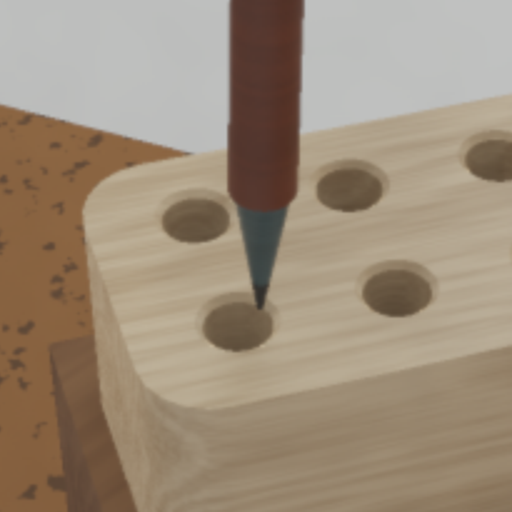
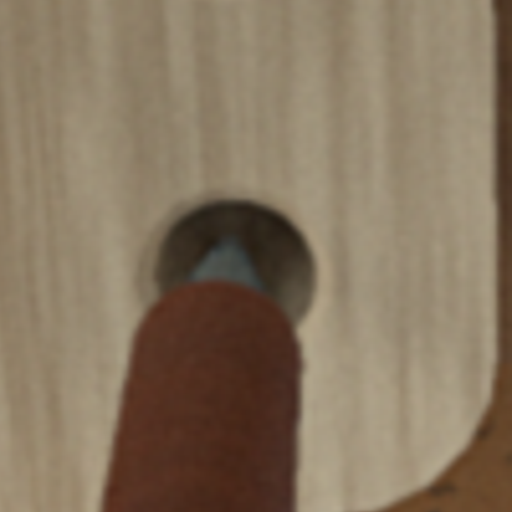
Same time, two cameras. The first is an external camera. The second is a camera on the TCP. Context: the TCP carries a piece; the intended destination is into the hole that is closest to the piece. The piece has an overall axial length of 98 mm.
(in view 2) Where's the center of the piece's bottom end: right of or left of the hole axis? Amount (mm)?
0.6 mm left
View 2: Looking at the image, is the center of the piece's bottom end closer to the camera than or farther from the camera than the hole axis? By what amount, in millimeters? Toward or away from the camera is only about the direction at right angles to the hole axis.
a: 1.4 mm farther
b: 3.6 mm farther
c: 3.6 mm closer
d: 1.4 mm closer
c
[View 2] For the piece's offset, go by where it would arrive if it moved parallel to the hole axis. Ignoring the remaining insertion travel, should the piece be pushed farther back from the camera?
Yes.
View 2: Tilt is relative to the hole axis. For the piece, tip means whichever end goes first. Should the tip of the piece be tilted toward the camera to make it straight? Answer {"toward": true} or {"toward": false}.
{"toward": true}
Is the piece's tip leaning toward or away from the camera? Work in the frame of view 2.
It's leaning away from the camera.
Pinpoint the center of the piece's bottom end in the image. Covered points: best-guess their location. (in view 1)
[260, 307]
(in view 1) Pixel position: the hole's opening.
[237, 321]
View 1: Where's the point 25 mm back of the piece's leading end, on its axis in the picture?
[262, 186]
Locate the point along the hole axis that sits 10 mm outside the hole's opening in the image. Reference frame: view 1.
[235, 275]
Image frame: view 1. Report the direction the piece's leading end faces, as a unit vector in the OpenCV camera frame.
[-0.10, 0.73, 0.68]
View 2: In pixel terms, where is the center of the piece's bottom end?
[231, 241]
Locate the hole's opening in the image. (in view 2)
[235, 283]
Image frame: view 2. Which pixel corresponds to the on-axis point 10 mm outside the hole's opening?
[230, 337]
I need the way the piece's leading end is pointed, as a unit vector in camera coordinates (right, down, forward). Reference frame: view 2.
[0.00, -0.48, 0.88]
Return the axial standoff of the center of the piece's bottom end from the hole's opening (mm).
2.0
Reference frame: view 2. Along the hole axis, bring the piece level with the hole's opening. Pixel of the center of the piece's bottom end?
[232, 231]
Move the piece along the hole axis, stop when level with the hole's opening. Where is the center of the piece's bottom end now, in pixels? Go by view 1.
[260, 316]
